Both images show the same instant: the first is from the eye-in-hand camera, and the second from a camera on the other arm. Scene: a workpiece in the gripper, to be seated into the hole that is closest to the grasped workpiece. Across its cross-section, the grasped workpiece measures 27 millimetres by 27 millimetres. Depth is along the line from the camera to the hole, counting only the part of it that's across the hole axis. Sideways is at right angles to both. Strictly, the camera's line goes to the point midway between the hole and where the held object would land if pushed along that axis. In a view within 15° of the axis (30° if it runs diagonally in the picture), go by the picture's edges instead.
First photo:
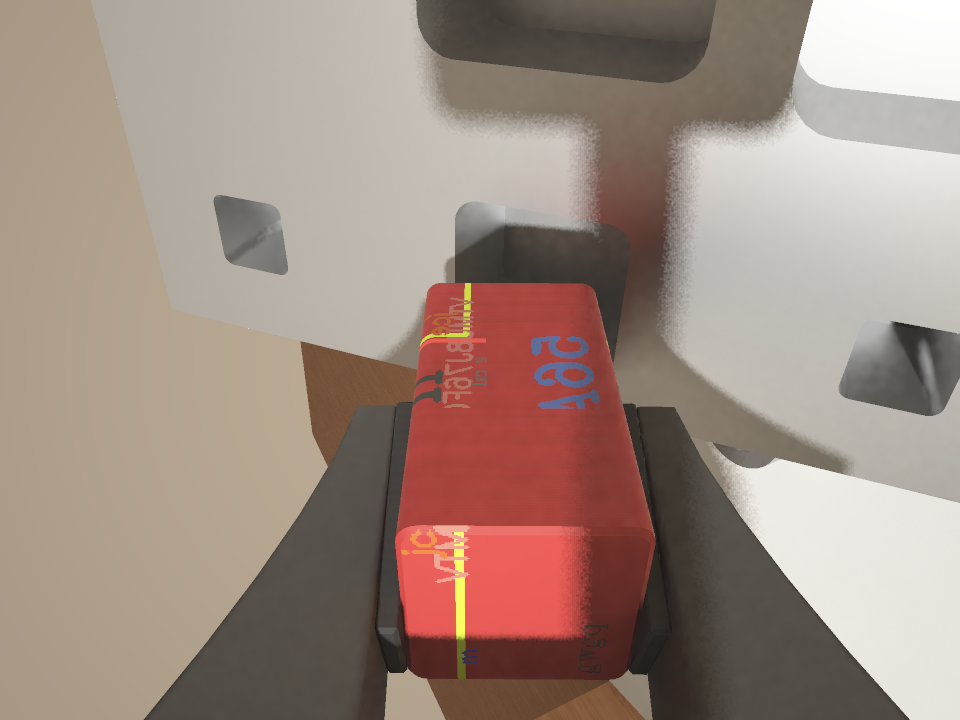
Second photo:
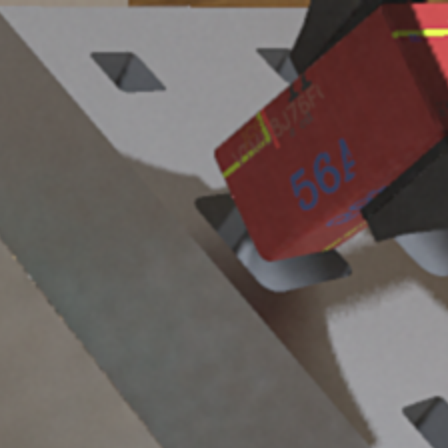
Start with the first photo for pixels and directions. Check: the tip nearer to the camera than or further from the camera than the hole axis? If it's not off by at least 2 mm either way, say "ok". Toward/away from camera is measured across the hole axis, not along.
further
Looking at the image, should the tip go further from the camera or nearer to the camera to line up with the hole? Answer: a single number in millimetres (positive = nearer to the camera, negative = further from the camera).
6
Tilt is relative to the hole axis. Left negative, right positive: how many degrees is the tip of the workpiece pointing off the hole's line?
-19°
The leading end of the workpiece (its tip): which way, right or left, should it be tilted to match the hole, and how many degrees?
Right, 19°
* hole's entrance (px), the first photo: (535, 293)
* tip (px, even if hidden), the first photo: (509, 351)
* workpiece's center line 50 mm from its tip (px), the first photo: (521, 601)
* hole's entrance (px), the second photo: (274, 237)
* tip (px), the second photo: (276, 200)
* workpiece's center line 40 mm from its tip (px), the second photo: (408, 99)
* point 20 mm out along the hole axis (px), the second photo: (316, 166)
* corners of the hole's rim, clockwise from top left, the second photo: (187, 198), (278, 186), (358, 274), (269, 294)
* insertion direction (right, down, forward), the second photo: [-0.41, 0.63, 0.66]
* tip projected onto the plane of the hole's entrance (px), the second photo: (254, 237)
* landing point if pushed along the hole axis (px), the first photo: (528, 319)
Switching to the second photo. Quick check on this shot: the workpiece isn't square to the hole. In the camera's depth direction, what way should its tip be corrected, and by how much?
Toward the camera, 11°
